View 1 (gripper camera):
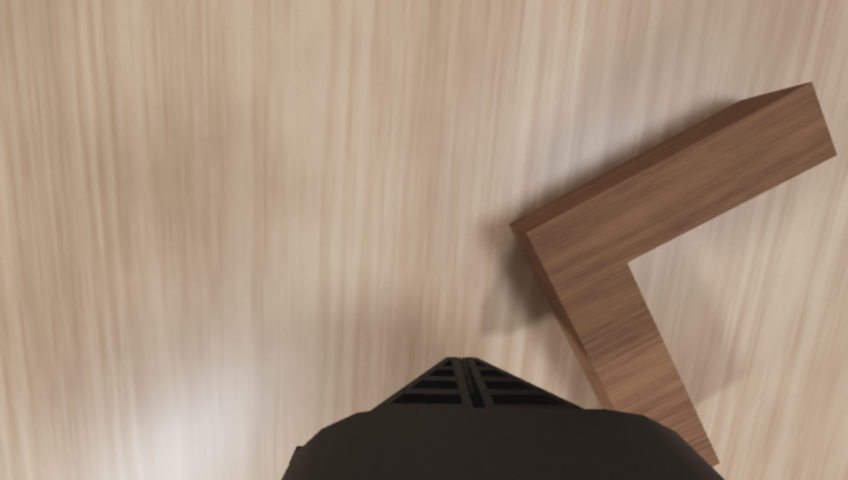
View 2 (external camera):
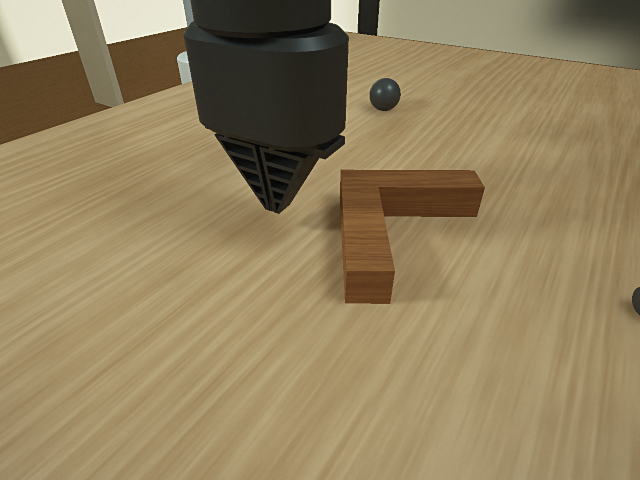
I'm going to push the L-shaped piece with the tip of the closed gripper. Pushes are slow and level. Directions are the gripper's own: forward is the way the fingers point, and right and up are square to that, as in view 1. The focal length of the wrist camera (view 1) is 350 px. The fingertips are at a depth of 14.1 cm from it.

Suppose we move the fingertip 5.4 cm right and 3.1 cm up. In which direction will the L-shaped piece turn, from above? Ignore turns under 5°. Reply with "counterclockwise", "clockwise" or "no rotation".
no rotation

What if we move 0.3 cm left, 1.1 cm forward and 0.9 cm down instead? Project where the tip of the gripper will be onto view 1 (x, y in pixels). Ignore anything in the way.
(449, 377)
